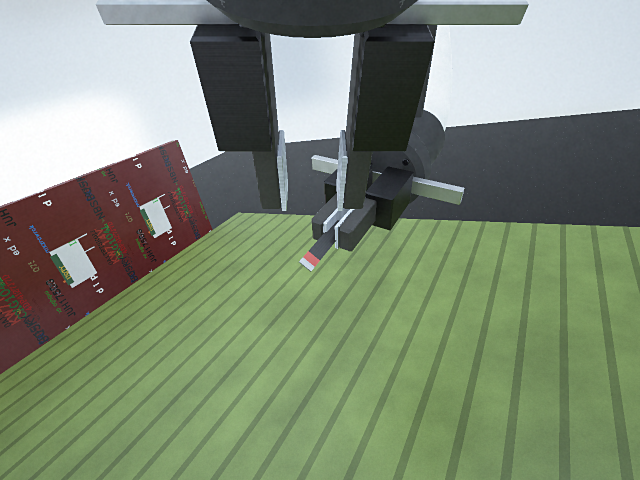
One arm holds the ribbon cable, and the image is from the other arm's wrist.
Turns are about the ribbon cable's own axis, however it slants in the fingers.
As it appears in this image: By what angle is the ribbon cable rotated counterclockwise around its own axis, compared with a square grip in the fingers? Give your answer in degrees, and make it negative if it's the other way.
-29
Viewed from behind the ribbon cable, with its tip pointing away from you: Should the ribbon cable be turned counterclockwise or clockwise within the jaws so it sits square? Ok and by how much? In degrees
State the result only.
Clockwise, 29°
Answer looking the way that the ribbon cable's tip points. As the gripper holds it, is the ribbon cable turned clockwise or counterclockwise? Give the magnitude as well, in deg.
Counterclockwise, 29°
